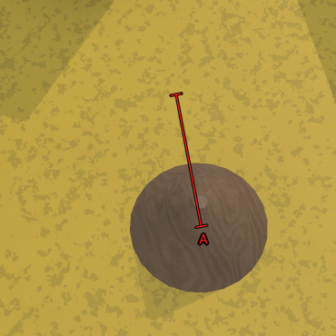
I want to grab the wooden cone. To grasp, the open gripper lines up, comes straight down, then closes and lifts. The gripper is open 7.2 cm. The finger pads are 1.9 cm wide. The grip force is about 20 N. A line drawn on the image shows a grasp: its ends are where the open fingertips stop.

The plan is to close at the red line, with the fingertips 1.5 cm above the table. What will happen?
A finger hits the wooden cone on the way in.
